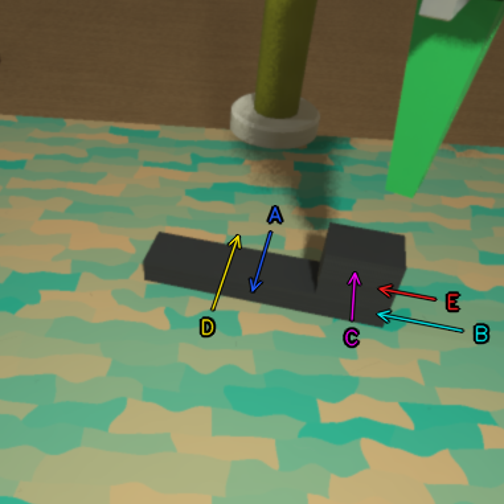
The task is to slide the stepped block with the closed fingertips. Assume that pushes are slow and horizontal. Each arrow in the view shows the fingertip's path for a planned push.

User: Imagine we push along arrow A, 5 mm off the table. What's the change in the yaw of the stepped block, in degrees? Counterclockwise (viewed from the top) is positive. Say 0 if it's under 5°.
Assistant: 29
